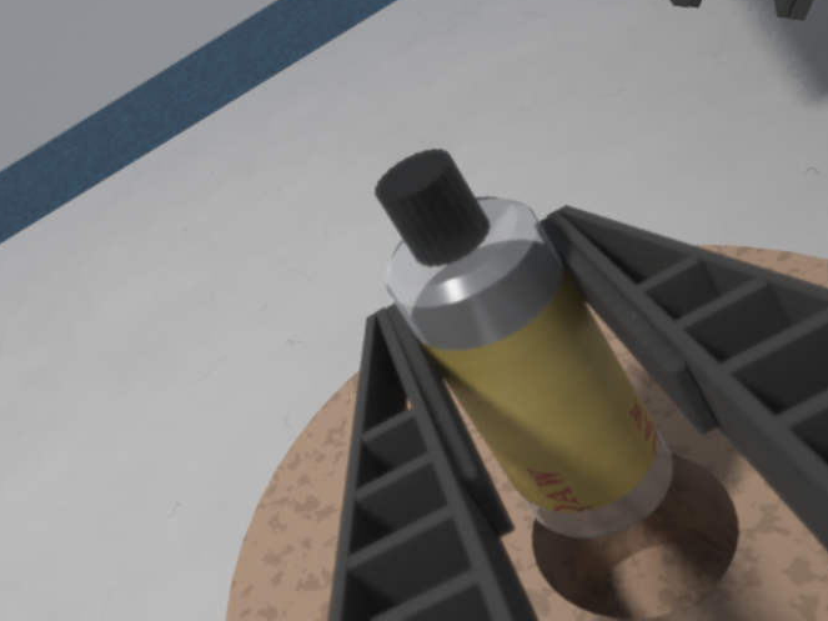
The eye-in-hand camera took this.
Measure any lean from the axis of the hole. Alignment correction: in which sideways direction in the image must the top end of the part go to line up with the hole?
Right
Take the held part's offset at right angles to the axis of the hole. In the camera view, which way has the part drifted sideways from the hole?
To the left
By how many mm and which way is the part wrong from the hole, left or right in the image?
1 mm left
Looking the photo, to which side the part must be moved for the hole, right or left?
Right
